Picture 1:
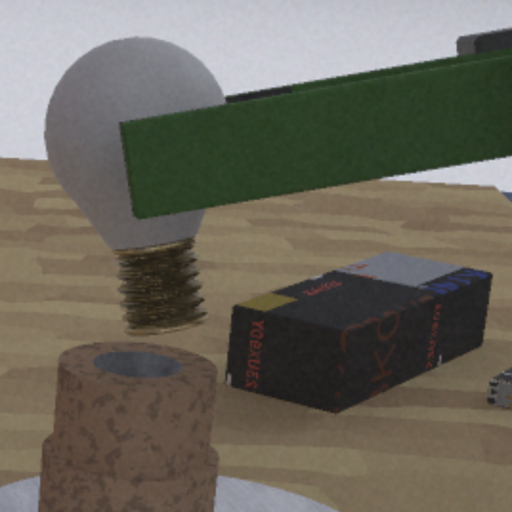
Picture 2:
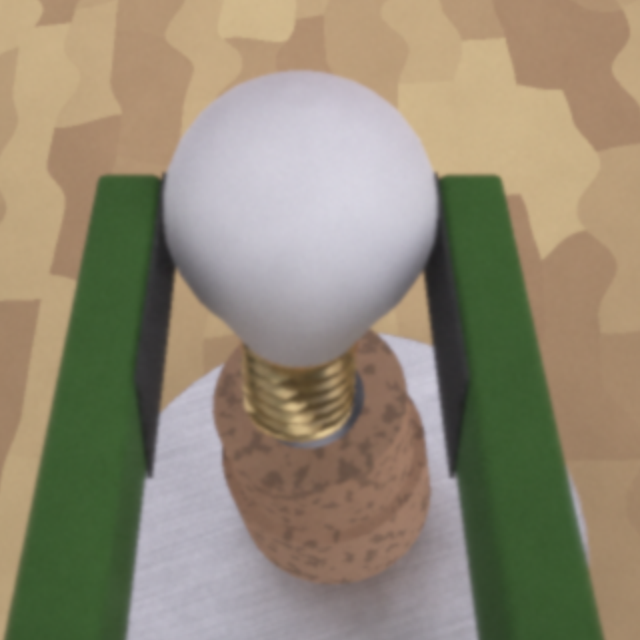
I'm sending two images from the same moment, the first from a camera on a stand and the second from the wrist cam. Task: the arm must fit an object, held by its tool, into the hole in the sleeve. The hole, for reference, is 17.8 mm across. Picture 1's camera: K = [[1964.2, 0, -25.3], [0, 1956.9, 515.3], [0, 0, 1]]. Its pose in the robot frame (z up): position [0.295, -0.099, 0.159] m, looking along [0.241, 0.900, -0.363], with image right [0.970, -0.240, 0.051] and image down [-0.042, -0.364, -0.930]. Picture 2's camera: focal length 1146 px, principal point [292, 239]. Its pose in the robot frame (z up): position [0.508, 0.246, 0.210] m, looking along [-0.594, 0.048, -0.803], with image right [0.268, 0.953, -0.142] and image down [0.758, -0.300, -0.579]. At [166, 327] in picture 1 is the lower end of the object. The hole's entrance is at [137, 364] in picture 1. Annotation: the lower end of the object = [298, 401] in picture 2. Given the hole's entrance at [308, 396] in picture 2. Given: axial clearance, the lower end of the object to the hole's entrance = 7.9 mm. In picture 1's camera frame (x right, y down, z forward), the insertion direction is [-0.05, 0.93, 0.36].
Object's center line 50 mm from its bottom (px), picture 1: [127, 67]
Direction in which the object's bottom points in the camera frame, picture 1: [0.17, 0.96, 0.22]
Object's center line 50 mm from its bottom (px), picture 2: [300, 132]
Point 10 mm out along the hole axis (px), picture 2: [300, 366]
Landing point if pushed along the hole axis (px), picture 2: [305, 424]
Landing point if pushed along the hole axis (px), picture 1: [162, 366]
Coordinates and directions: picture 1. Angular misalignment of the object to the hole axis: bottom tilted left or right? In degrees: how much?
Right, 13°
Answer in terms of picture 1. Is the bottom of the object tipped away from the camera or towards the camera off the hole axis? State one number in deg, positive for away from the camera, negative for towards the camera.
-7
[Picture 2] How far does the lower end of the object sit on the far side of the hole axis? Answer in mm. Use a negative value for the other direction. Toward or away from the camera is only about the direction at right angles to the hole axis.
-4.6
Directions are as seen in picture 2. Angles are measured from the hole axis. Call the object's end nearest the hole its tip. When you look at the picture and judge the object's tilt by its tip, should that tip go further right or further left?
The tip should go further right.
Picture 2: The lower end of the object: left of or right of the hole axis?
Left
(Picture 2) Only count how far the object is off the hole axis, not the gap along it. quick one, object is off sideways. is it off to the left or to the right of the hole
to the left
